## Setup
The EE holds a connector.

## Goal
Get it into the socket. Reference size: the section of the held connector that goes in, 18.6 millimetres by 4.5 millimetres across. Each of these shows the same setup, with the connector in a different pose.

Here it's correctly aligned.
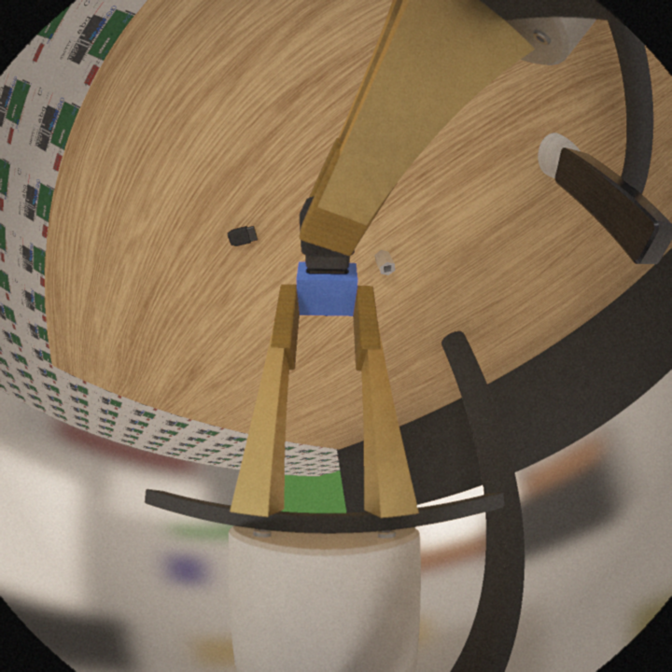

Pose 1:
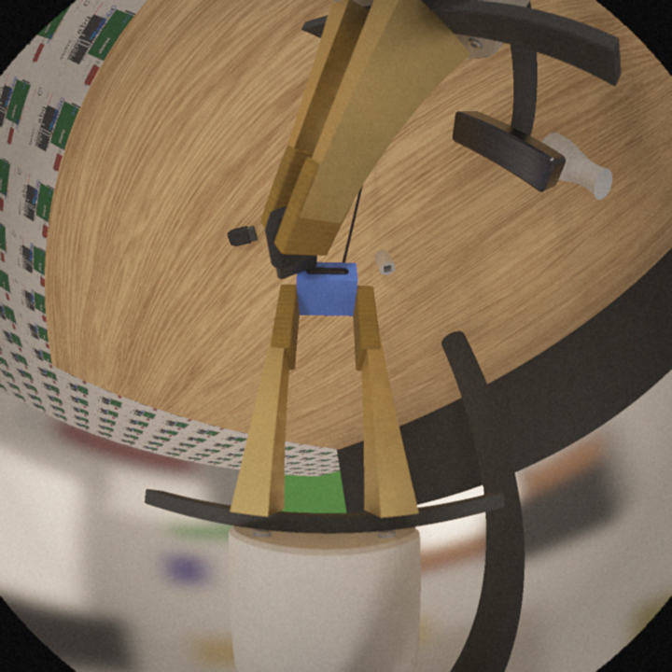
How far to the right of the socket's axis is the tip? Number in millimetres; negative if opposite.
-13
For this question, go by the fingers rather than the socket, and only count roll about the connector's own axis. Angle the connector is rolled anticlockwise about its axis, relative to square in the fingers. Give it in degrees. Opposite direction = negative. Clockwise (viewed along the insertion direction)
0.0

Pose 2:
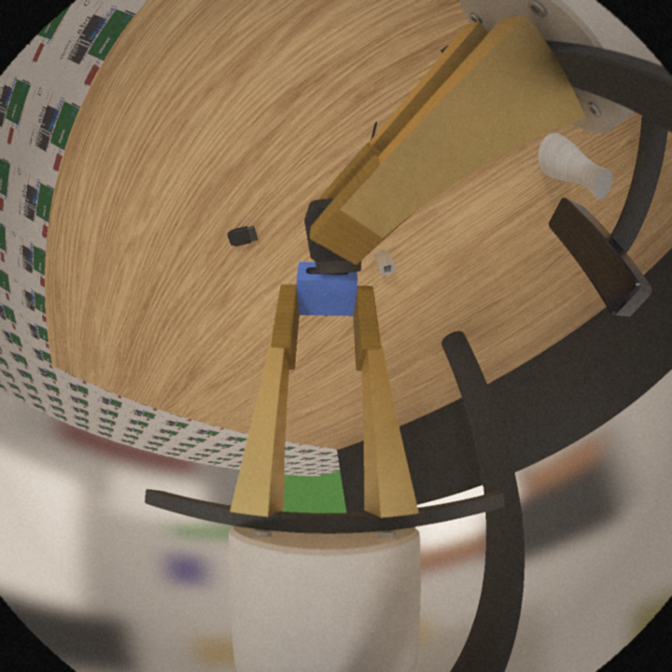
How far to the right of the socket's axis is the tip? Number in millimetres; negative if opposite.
5
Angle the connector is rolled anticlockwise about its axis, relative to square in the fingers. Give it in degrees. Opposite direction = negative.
0.0

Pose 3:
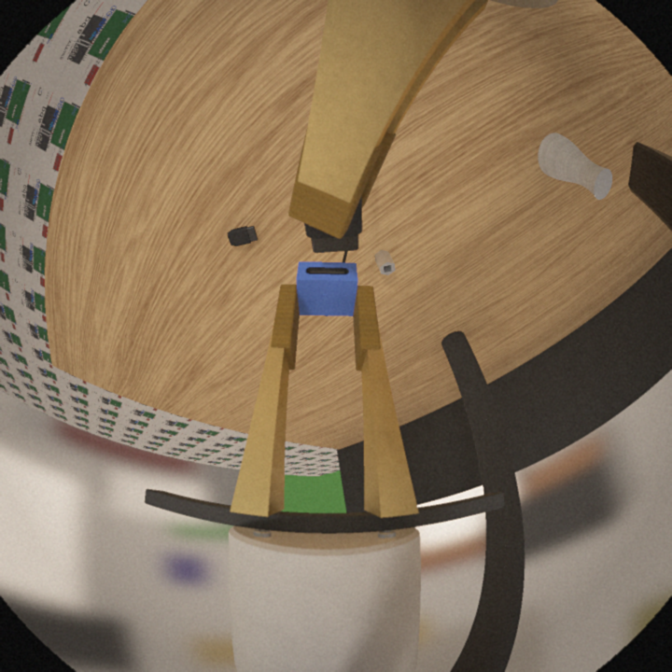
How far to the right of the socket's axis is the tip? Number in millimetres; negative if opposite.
3
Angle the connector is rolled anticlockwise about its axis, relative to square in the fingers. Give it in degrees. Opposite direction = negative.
21.8

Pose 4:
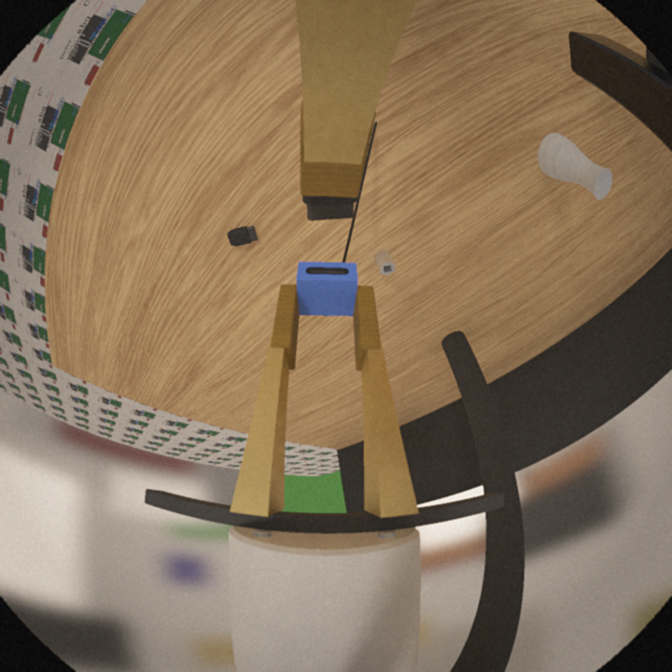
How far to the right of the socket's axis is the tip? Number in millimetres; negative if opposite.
1
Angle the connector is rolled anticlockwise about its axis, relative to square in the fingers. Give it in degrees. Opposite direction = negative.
6.7

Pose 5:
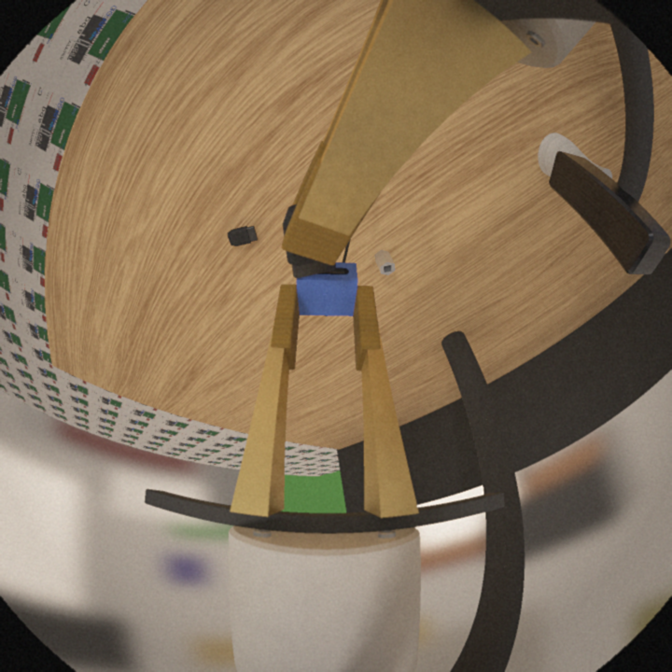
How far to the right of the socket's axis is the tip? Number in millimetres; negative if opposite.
-5
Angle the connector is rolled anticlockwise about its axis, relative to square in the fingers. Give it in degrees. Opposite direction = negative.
18.2

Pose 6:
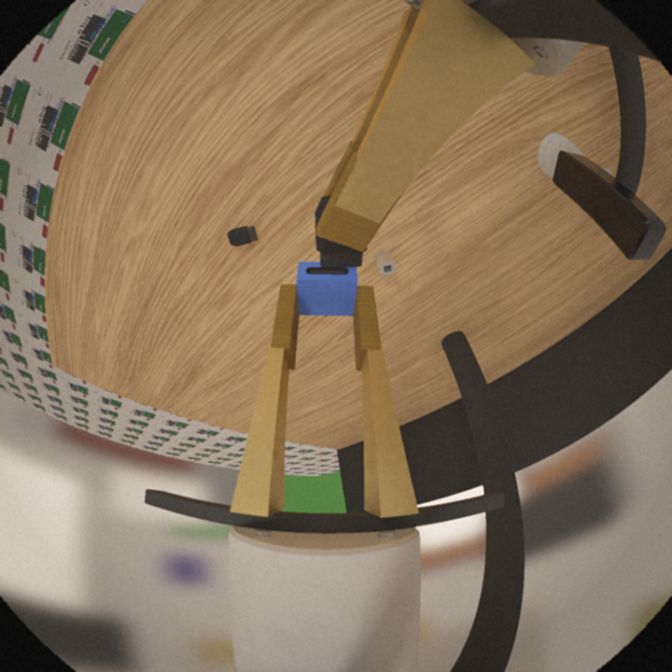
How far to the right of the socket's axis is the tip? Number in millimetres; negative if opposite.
6
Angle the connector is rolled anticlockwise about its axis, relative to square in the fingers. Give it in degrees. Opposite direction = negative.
1.5

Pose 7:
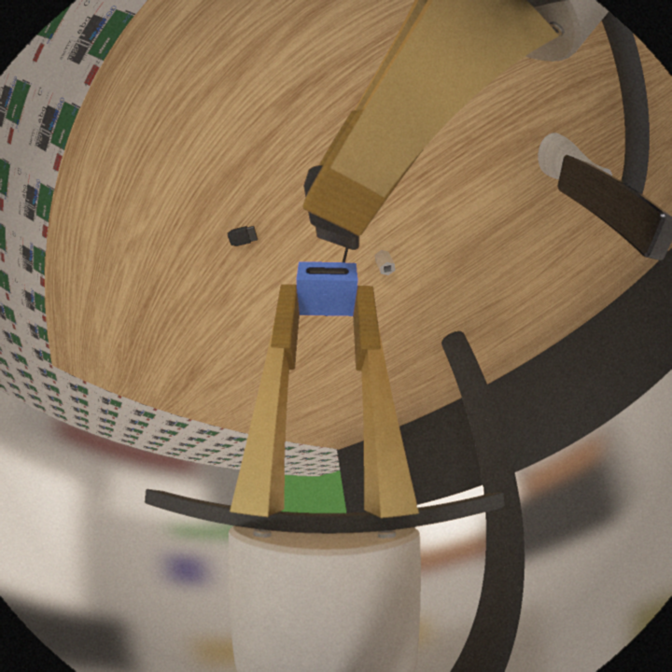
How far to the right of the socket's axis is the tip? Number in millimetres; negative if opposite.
4
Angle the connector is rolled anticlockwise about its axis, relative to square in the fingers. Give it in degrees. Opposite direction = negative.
-32.2
